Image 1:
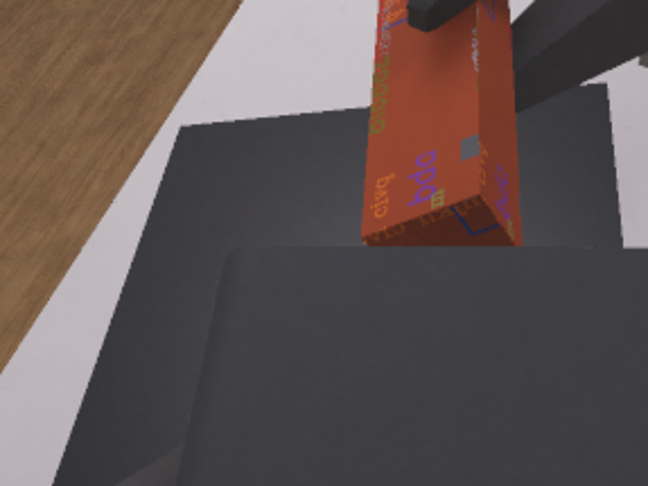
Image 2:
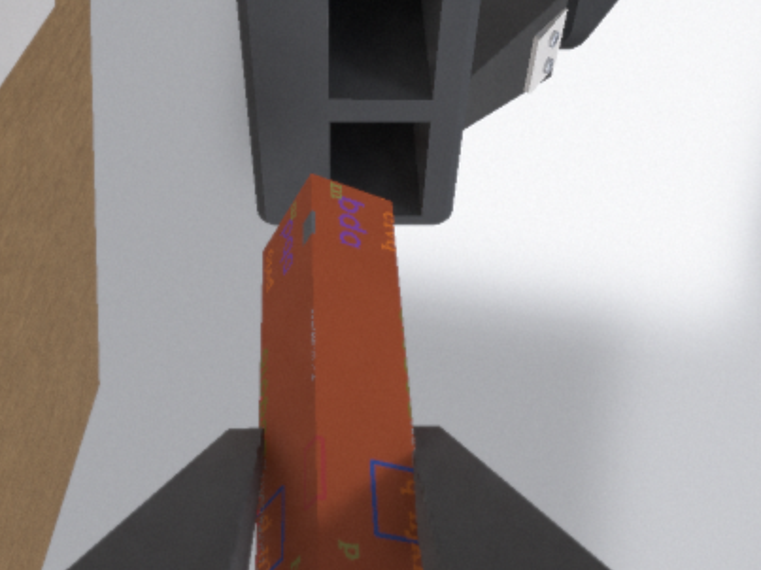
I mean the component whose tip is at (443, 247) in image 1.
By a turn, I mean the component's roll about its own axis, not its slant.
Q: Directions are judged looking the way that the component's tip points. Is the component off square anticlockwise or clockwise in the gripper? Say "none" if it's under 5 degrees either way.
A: clockwise

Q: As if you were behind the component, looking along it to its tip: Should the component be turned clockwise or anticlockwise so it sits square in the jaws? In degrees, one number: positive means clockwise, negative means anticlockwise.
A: -26

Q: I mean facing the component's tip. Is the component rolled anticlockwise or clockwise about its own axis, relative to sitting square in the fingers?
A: anticlockwise

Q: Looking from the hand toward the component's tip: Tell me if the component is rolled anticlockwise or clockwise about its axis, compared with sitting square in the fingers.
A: clockwise
